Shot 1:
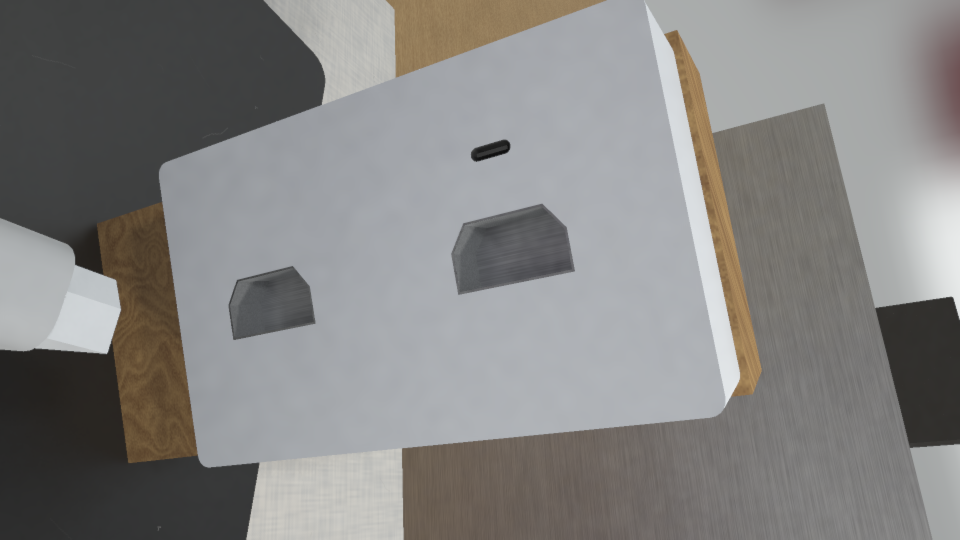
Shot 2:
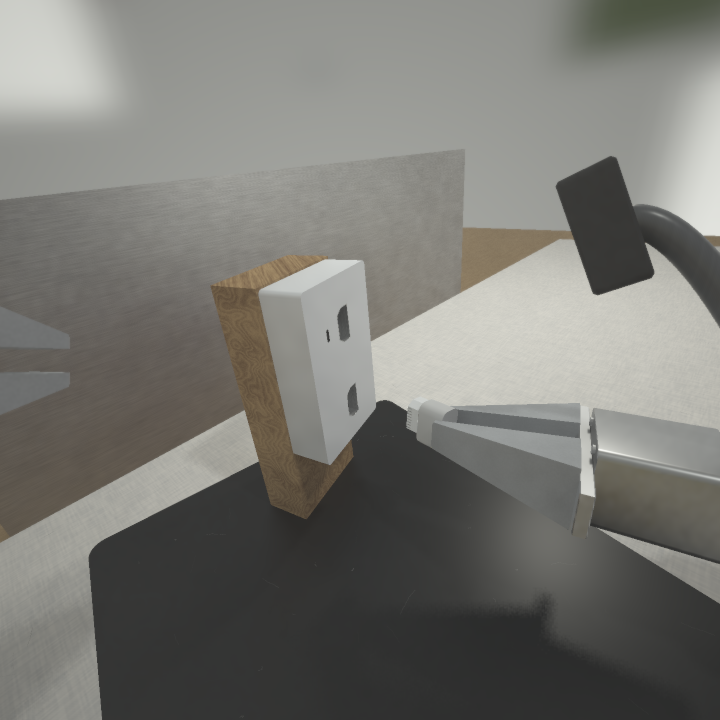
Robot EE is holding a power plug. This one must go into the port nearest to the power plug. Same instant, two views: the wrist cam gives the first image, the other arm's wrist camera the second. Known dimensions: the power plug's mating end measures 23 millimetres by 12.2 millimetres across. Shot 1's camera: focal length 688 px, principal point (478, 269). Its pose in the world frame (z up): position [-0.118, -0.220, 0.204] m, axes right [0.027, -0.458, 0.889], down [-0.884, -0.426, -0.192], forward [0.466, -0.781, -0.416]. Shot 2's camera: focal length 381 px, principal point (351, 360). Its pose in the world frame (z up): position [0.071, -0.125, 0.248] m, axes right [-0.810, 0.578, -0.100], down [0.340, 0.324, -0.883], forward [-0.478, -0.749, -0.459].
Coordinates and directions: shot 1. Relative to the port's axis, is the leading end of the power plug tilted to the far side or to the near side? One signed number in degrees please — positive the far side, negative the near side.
0
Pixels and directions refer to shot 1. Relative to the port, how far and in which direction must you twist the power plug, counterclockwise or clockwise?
Twist it 11° counterclockwise.
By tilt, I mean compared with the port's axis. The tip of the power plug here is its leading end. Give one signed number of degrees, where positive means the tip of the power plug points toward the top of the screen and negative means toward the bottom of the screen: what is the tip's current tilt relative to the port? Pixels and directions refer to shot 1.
-20
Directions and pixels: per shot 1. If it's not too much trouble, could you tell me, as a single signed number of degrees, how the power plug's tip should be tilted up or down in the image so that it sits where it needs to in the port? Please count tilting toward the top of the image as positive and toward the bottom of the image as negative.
+20°
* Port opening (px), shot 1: (268, 302)
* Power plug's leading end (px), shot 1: (74, 314)
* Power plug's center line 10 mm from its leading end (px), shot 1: (15, 297)
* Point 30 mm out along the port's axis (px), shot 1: (157, 309)
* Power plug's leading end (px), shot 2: (412, 414)
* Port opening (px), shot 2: (352, 400)
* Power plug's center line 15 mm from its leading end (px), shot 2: (430, 422)
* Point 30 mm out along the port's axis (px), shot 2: (390, 409)
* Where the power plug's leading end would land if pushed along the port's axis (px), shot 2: (352, 400)
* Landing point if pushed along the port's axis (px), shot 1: (268, 302)
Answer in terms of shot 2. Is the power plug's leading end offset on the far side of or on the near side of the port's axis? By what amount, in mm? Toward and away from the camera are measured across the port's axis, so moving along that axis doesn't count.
0.0 mm
